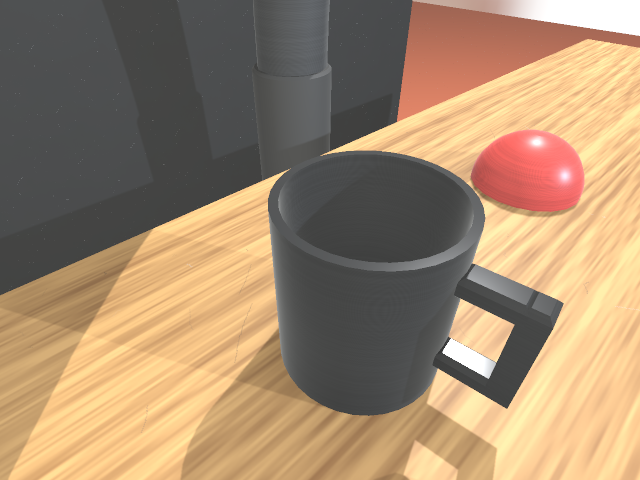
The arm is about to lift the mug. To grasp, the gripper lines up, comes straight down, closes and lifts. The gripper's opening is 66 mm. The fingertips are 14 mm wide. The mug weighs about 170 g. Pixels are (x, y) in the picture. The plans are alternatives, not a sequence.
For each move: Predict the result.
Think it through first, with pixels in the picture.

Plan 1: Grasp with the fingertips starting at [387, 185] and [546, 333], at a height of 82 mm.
Way in: clear.
Between the pads: nothing. They close 5 mm short of it.
Answer: The fingers miss it, and close on air.

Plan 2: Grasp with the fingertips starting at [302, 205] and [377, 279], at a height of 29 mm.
Way in: clear.
The fingers overlap it by 48 mm from their tips.
Width at the pads: 7 mm
Once gripped, the pads press on it head-on.
Weight: about 170 g
Center of mass: [377, 296], 39 mm horizontally from the middle of where it's gripped
The pads can hold that.
Answer: It's held firmly, and lifts cleanly.
